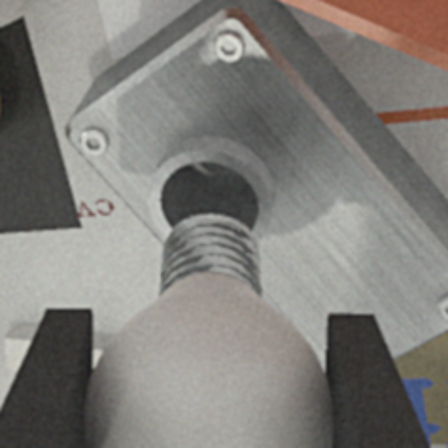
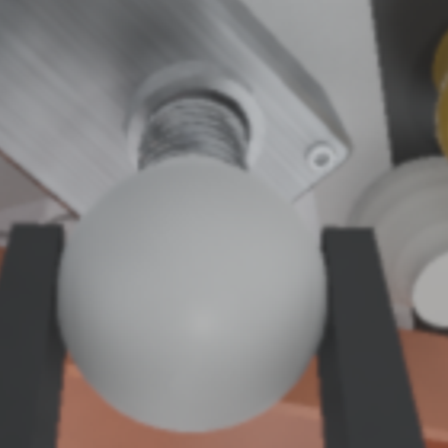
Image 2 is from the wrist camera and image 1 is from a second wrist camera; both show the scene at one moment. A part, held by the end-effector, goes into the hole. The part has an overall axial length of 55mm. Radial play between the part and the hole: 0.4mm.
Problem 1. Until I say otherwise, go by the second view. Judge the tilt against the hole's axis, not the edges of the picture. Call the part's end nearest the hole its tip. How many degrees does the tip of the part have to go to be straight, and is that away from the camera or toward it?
2.5°, toward the camera
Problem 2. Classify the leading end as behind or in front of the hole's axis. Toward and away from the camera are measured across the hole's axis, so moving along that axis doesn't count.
In front
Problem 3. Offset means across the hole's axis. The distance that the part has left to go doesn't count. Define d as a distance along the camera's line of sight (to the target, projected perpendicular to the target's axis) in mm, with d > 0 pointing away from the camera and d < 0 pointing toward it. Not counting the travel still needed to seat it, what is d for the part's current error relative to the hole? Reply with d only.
-4
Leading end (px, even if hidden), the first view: (211, 252)
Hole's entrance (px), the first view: (209, 205)
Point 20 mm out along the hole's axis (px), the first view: (187, 274)
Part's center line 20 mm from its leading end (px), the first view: (209, 331)
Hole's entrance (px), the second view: (196, 137)
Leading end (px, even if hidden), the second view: (193, 144)
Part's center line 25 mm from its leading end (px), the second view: (192, 238)
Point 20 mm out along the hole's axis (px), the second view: (218, 205)
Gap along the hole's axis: 8 mm
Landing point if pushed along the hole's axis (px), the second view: (185, 117)
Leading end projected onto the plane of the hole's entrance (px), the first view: (219, 224)
